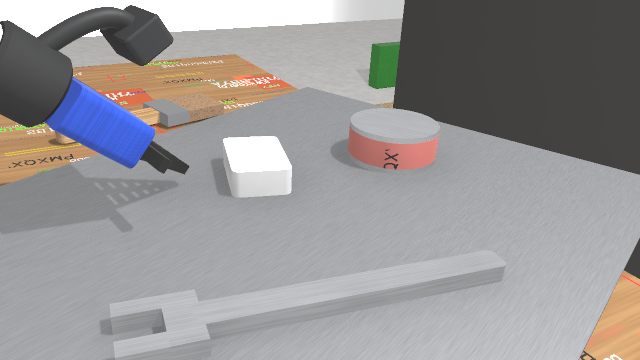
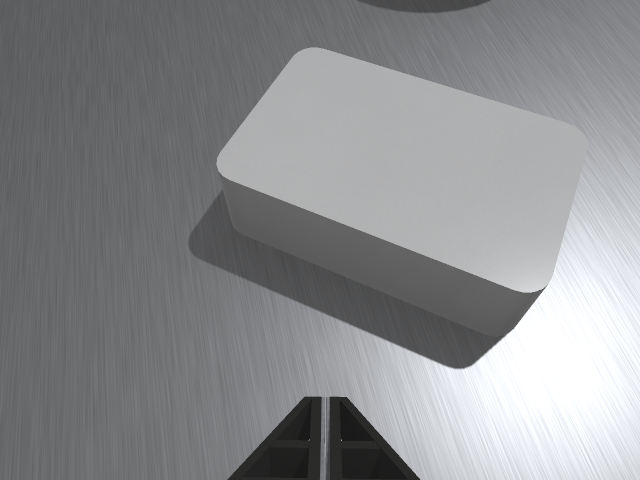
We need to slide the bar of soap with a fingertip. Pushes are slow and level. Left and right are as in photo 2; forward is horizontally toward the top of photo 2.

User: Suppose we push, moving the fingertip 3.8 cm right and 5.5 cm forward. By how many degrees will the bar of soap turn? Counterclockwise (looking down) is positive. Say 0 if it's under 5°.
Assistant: 36

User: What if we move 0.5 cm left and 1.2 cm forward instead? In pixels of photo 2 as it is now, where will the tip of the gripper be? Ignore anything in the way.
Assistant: (300, 351)

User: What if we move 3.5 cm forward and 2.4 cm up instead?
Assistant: (324, 186)
